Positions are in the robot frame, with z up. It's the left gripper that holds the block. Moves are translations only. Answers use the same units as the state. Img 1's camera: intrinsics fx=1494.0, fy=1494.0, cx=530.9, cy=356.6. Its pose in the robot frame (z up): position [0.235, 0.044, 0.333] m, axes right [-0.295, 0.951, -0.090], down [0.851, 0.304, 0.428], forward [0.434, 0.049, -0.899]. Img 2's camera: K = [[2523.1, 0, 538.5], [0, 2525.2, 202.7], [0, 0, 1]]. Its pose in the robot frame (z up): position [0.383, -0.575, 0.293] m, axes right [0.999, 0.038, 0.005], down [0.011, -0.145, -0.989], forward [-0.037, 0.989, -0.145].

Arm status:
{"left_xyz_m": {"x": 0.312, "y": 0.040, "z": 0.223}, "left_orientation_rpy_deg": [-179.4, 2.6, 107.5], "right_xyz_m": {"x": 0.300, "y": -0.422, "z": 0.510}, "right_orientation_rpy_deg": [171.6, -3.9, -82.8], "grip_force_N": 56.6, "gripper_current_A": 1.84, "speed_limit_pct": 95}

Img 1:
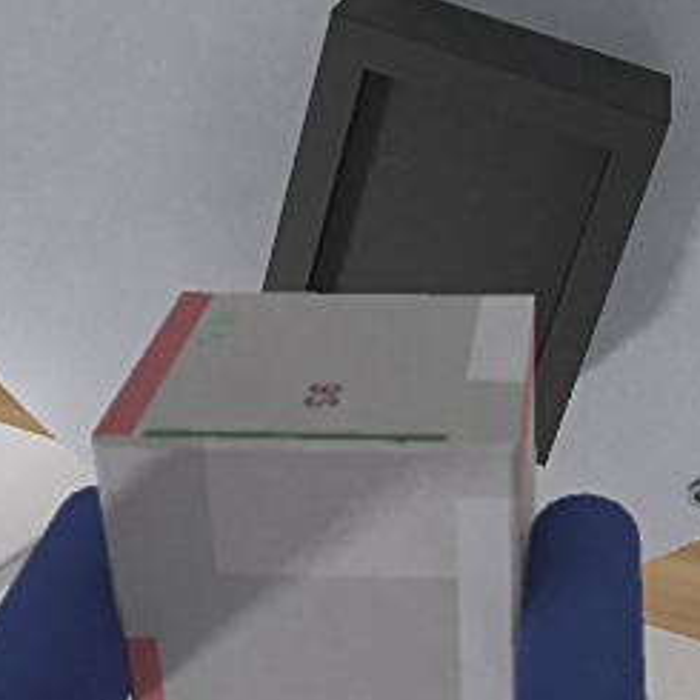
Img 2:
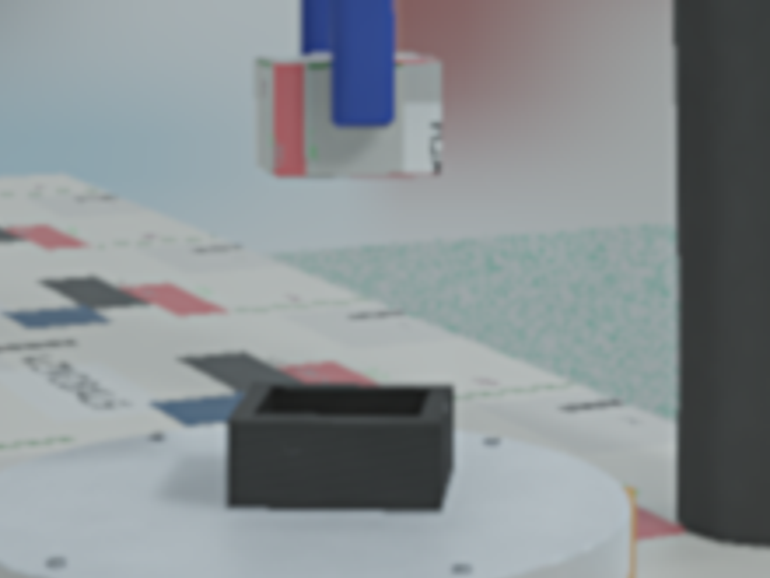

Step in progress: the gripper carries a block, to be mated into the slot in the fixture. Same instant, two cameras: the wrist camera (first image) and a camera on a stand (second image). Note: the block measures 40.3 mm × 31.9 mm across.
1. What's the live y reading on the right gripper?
-0.422 m
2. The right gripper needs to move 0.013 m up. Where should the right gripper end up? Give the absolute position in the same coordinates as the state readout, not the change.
{"x": 0.300, "y": -0.422, "z": 0.523}
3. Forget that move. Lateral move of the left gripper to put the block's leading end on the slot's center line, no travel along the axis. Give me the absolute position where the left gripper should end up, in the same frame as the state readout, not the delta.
{"x": 0.311, "y": 0.039, "z": 0.223}
